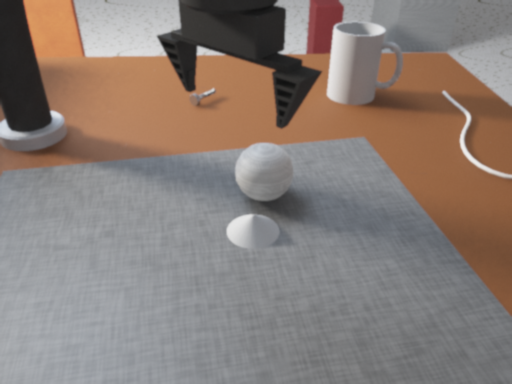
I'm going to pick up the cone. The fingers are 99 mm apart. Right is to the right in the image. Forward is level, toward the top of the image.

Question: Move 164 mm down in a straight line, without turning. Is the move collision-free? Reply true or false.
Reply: false
